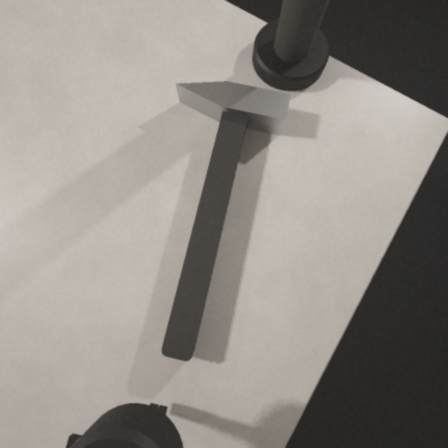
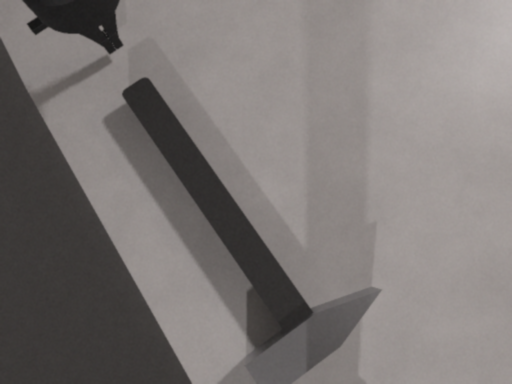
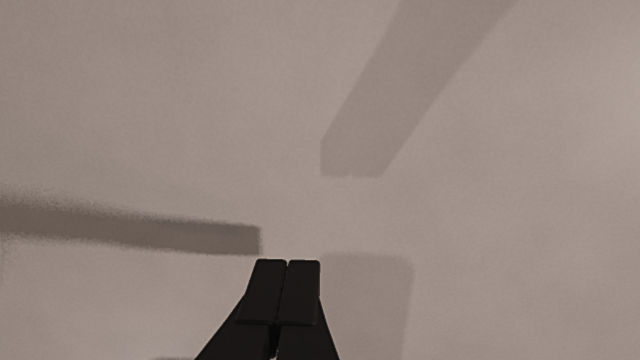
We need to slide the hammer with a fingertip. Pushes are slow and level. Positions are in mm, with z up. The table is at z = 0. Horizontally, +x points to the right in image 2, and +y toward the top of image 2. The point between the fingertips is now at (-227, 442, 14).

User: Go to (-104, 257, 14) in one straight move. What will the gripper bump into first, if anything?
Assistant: The hammer
